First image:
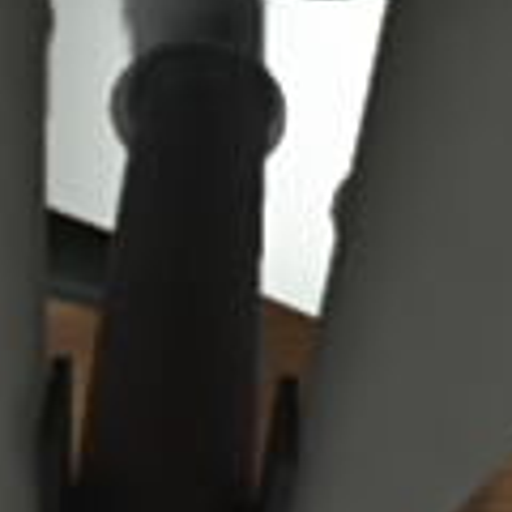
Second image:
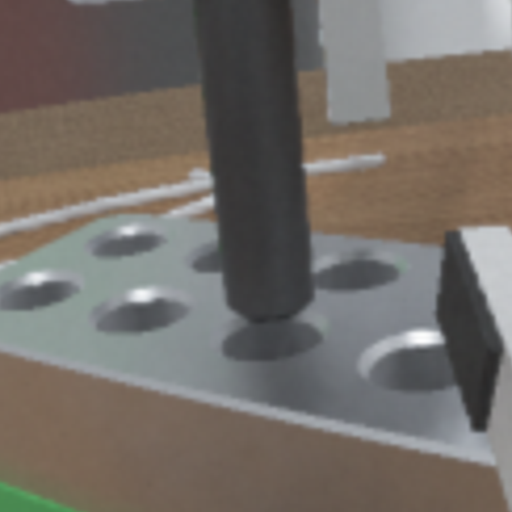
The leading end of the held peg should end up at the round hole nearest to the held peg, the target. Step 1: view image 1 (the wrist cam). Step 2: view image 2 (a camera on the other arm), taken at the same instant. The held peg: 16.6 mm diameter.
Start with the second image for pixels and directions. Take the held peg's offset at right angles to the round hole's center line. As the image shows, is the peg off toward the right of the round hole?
Yes
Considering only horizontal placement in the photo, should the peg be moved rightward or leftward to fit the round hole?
It should be moved leftward.
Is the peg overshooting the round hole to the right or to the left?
right
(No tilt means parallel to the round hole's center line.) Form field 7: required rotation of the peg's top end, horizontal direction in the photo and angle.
Left, 2°
